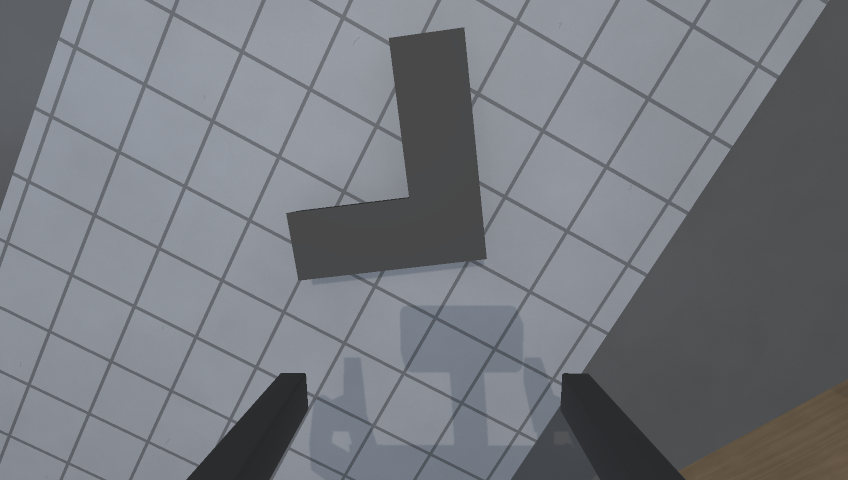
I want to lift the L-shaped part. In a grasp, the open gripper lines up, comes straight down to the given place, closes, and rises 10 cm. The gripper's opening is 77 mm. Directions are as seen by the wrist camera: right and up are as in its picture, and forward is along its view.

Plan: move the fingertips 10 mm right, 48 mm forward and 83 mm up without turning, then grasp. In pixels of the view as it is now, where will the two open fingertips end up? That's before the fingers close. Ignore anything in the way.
(365, 157) and (541, 154)

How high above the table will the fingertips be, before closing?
7 mm

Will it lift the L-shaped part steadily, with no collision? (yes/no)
yes

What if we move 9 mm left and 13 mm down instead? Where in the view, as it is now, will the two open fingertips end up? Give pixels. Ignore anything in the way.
(277, 434) and (531, 436)

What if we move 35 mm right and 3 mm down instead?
(420, 402) and (676, 403)

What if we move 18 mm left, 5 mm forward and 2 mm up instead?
(256, 380) and (498, 380)
